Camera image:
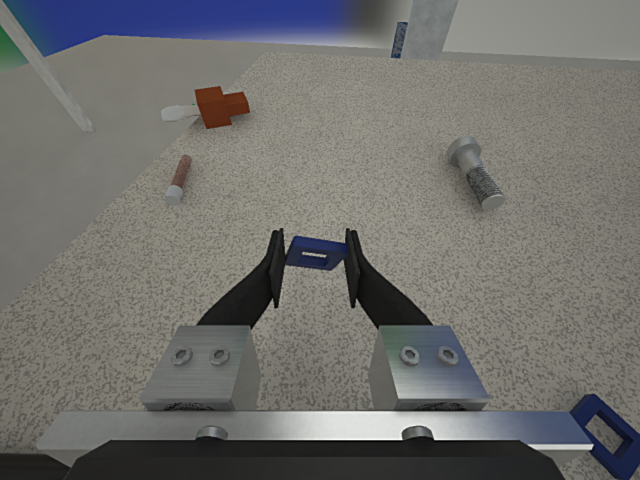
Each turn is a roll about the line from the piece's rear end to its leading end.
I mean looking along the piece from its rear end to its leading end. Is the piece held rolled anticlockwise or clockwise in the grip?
clockwise
